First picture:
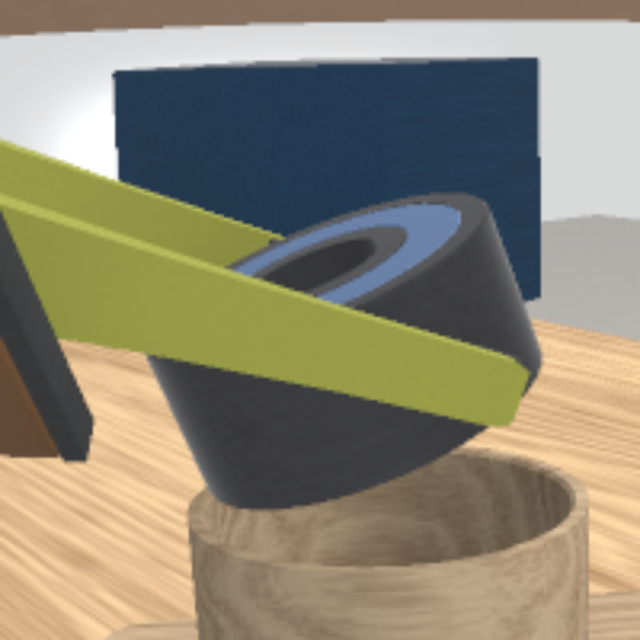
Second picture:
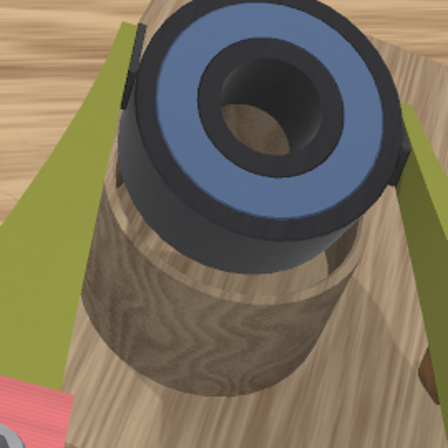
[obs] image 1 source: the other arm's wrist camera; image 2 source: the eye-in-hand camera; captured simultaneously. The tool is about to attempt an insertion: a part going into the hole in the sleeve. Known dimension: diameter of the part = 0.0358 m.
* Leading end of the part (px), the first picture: (371, 412)
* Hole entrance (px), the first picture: (387, 499)
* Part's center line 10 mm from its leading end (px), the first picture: (334, 322)
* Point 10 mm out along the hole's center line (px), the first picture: (383, 402)
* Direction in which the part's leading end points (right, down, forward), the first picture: [0.32, 0.86, 0.39]
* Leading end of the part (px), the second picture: (243, 148)
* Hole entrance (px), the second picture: (239, 185)
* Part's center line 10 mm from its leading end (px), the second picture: (260, 122)
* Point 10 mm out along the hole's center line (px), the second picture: (256, 140)
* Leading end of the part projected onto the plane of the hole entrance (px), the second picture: (228, 187)
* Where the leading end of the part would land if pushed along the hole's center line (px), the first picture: (375, 495)

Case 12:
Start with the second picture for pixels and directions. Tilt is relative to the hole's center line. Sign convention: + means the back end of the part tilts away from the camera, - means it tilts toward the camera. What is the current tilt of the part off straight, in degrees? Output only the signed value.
-20

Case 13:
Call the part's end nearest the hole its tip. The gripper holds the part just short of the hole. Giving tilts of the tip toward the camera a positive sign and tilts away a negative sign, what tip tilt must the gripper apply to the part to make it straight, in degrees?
+20°

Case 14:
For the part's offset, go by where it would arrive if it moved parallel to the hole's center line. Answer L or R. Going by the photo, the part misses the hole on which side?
L

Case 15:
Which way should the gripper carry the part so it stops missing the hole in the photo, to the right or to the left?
It should carry it to the right.

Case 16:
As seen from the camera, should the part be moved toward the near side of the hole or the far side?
far

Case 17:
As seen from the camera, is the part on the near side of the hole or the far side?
near

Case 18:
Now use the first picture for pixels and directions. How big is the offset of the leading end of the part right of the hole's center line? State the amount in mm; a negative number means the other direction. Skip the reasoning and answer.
-1

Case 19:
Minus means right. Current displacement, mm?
1 mm

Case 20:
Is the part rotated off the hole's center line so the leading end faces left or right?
Right

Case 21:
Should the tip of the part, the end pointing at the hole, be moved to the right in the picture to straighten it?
No
